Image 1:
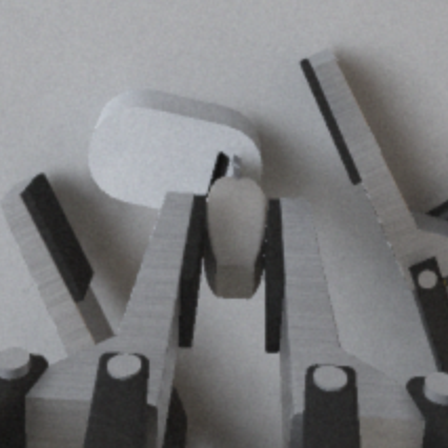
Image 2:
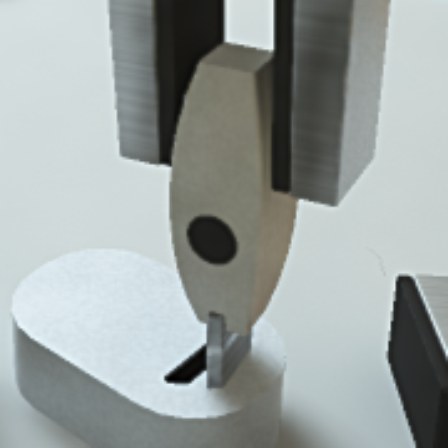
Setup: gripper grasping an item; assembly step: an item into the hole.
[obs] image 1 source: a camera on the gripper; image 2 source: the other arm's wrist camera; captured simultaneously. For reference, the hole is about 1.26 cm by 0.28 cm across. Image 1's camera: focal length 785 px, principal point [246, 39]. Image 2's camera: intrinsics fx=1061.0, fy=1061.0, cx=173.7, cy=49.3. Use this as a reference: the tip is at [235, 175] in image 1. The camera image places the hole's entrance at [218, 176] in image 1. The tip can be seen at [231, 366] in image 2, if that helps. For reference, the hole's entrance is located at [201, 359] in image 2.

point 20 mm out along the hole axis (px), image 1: [219, 216]
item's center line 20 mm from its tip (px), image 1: [235, 214]
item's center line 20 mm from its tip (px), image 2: [234, 242]
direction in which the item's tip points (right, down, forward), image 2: [0.00, 0.92, 0.38]
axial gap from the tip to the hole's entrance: 0.2 mm
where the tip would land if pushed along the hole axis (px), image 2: [231, 367]
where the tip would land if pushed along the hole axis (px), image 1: [235, 174]
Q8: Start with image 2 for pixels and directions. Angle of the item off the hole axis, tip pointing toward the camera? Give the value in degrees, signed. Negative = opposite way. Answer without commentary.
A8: 1
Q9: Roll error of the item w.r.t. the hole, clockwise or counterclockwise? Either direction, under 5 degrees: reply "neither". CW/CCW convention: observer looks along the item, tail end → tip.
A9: counterclockwise
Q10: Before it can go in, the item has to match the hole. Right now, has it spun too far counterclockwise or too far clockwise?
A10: counterclockwise
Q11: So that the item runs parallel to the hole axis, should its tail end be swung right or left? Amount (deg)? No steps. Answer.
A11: 2 degrees right
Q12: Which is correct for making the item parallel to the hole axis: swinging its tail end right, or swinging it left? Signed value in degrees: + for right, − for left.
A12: 2
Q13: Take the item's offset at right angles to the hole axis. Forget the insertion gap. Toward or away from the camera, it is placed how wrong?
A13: Too much toward the camera
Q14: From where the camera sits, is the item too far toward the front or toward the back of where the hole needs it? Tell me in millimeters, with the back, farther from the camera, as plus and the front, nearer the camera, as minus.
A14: -1.2 mm
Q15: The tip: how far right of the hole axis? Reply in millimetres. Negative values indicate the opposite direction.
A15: 4.1
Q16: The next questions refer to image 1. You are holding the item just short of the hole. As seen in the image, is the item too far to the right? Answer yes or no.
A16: Yes
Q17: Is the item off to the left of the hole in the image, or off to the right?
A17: It's off to the right.
